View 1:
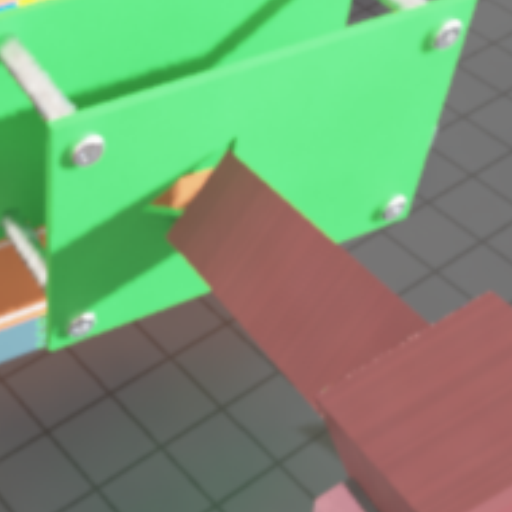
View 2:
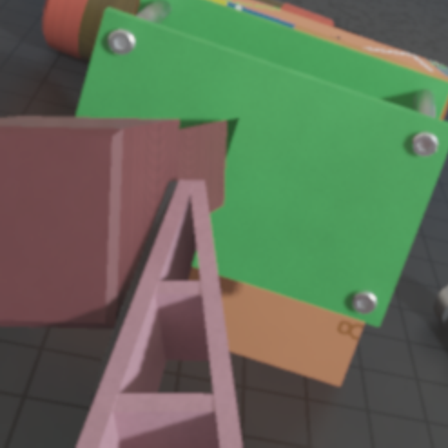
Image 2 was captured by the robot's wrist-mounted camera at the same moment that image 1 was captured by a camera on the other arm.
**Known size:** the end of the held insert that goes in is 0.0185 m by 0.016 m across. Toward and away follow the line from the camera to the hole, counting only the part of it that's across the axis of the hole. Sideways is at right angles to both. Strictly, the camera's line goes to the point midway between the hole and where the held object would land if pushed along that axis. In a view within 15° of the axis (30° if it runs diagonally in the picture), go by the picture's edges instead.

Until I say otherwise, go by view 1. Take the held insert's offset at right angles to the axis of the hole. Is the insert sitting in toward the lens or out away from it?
out
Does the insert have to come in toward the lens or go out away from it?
in
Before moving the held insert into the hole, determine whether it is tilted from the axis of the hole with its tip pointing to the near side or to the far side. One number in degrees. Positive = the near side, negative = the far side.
-18
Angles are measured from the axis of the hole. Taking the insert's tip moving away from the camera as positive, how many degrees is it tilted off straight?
18°
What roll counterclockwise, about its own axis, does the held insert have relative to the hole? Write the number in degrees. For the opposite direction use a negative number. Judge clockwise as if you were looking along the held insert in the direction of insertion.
19
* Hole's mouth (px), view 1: [200, 190]
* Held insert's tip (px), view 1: [218, 205]
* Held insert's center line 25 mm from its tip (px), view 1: [289, 275]
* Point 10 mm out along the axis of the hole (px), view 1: [232, 227]
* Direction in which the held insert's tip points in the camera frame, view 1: [-0.29, -0.45, 0.84]
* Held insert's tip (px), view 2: [201, 161]
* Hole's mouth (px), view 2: [201, 149]
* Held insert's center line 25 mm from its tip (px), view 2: [166, 174]
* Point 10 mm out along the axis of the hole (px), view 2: [190, 167]
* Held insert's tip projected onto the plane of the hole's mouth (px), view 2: [205, 154]
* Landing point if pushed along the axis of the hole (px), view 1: [206, 191]
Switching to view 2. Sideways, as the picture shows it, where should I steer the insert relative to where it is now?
Further left
